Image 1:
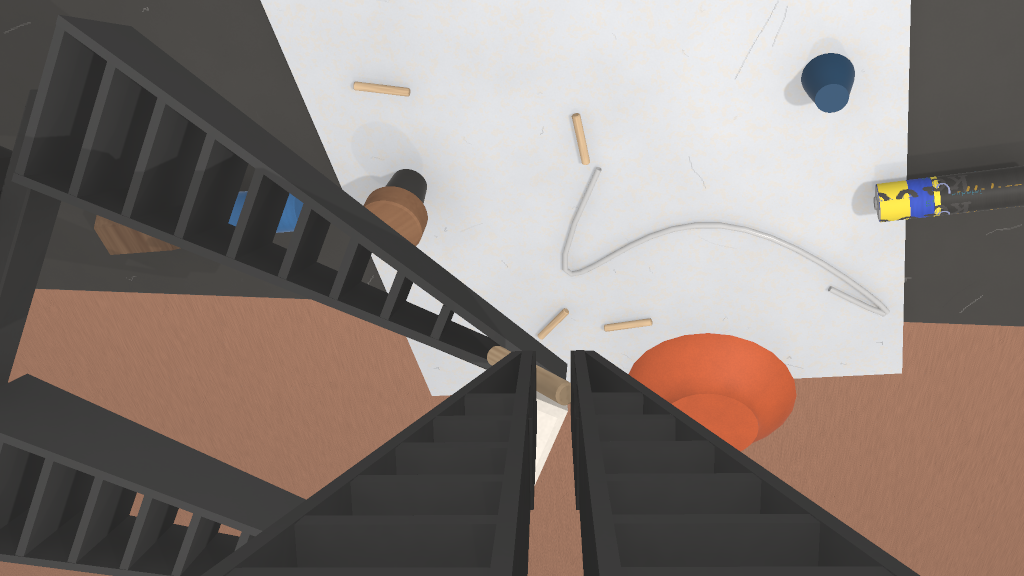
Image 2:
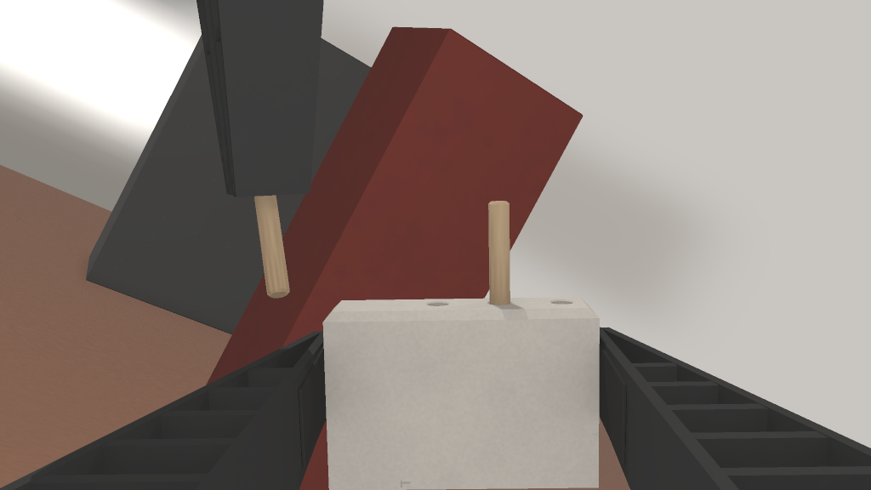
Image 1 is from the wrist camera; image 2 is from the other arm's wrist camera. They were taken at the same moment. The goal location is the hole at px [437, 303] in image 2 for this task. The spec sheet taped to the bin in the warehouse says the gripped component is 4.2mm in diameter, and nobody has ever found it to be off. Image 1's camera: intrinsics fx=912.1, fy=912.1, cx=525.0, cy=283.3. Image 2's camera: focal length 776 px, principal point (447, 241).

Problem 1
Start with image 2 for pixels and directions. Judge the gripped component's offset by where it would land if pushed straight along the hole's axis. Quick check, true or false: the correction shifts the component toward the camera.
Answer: False

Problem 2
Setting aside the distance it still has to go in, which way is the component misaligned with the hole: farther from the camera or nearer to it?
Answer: Nearer

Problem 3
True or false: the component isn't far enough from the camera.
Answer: True

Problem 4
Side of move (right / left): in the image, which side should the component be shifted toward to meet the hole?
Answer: Right

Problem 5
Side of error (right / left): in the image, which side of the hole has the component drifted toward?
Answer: Left

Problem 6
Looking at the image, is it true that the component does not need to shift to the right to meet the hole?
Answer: No

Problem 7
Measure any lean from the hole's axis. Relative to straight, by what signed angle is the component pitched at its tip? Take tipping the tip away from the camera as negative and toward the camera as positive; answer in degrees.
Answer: +30°

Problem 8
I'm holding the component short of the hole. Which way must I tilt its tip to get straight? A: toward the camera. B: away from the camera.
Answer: B

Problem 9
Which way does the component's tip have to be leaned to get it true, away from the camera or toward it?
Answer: Away

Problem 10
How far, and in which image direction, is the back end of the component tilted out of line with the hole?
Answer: 8° to the left

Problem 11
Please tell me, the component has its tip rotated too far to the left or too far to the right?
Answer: Too far to the right.

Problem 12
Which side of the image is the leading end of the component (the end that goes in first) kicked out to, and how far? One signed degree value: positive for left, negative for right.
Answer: -8°
